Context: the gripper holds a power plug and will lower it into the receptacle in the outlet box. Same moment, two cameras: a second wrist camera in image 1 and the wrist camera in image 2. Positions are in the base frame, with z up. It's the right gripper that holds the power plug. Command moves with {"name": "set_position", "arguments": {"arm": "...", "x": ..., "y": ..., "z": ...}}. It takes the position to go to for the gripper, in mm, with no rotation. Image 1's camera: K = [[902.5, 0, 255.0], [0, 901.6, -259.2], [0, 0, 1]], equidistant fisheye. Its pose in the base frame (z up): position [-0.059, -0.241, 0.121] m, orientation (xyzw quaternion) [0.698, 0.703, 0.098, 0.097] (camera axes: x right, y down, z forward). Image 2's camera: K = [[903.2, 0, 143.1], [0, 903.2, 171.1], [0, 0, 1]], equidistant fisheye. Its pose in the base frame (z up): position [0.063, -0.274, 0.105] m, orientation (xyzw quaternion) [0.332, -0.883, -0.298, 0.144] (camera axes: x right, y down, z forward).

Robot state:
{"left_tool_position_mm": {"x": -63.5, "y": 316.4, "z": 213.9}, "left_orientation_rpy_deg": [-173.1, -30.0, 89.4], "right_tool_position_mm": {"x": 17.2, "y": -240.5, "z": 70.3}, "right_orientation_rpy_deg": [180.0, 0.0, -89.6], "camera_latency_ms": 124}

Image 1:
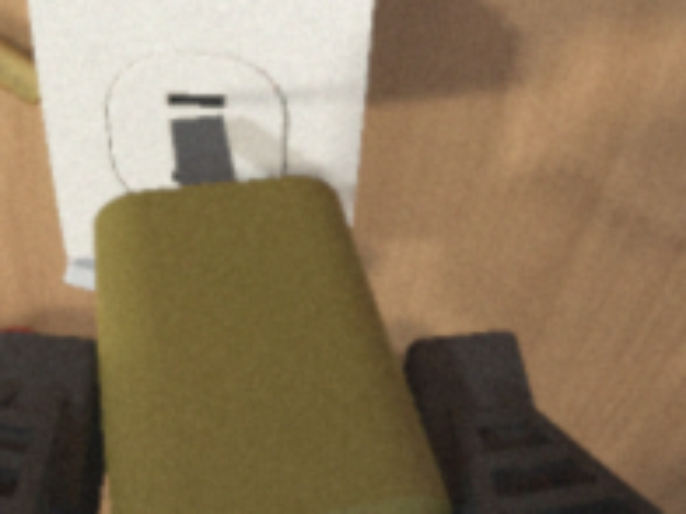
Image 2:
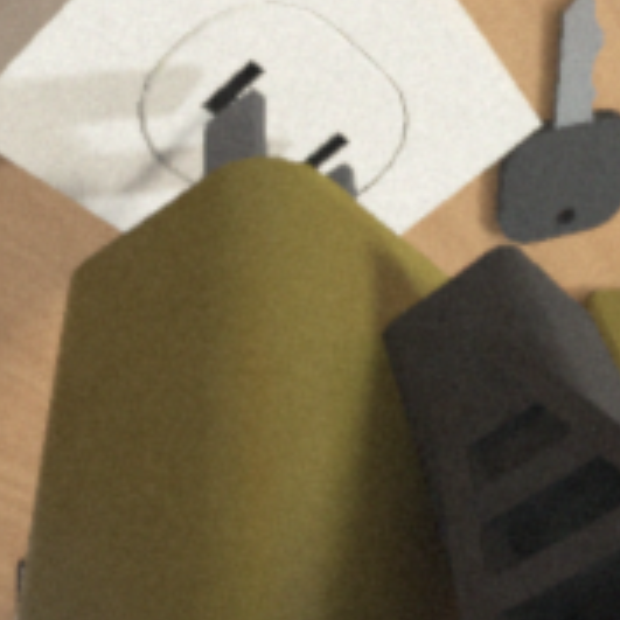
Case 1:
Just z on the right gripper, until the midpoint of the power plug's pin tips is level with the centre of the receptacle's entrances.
{"name": "set_position", "arguments": {"arm": "right", "x": 17.2, "y": -240.5, "z": 67.1}}
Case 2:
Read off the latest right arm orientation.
[180.0, 0.0, -89.6]
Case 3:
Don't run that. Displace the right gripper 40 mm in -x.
{"name": "set_position", "arguments": {"arm": "right", "x": -22.8, "y": -240.5, "z": 70.3}}
